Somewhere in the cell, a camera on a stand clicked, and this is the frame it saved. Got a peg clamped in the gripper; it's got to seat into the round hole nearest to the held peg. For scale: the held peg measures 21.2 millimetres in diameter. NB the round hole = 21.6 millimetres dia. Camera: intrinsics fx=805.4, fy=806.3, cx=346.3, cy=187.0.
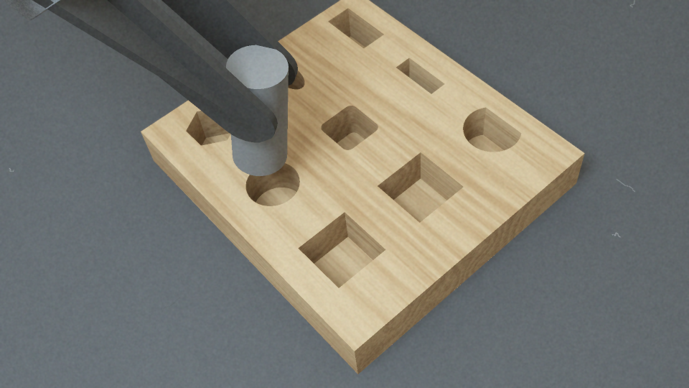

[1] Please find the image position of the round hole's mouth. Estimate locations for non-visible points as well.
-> [272, 183]
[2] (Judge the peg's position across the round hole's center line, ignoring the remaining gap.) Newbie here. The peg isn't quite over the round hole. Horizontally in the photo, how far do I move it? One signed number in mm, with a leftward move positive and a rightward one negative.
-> -2.0 mm
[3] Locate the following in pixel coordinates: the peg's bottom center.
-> [259, 154]
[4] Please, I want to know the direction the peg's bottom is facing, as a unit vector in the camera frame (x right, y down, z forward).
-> [-0.07, 0.60, 0.80]
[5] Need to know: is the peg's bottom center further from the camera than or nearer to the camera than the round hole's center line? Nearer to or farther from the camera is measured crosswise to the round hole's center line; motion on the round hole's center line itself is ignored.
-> further
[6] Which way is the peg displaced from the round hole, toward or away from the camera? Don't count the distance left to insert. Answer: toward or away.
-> away
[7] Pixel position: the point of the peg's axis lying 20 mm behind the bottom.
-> [258, 119]
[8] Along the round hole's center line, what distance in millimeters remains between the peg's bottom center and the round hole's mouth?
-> 12.1 mm
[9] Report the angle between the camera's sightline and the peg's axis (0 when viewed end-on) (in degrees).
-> 39°
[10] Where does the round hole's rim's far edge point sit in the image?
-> [267, 162]
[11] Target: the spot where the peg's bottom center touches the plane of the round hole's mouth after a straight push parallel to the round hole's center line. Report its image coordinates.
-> [264, 172]
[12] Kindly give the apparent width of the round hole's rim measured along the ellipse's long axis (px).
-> 55 px
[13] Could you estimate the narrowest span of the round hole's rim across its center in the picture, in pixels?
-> 43 px
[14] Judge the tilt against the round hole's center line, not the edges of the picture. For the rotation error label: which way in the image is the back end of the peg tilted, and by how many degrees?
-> Right, 8°
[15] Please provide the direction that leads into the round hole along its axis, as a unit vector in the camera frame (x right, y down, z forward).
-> [0.07, 0.57, 0.82]
